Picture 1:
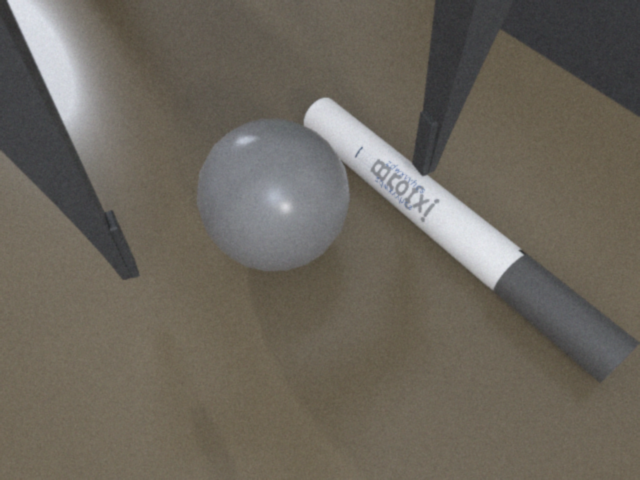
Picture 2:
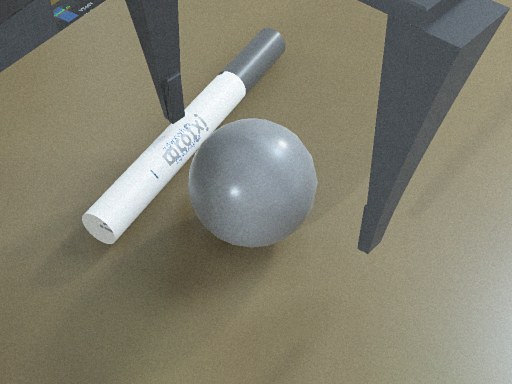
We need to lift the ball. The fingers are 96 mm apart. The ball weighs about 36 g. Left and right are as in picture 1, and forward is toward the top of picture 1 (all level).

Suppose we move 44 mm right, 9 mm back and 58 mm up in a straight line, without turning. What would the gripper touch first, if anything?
Nothing
